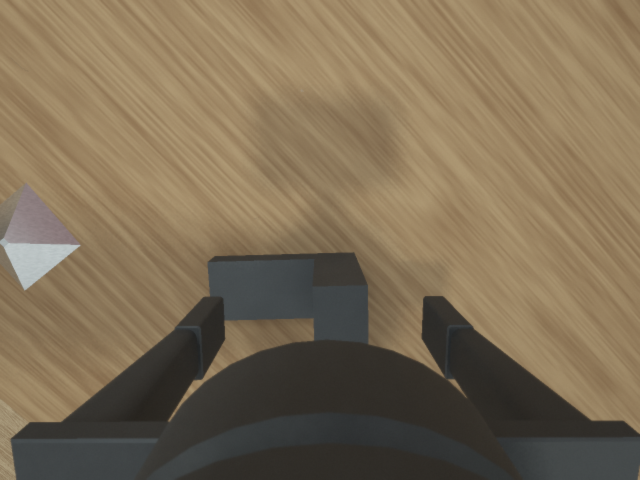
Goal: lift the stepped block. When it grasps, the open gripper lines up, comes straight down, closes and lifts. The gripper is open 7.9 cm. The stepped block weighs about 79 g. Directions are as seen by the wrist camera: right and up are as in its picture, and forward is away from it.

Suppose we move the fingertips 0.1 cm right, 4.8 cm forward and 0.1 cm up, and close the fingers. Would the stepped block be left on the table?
No.

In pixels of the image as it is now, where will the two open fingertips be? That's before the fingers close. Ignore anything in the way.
(248, 298) and (400, 297)

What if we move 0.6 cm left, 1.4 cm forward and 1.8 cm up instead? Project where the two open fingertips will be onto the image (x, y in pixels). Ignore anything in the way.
(219, 272) and (401, 271)
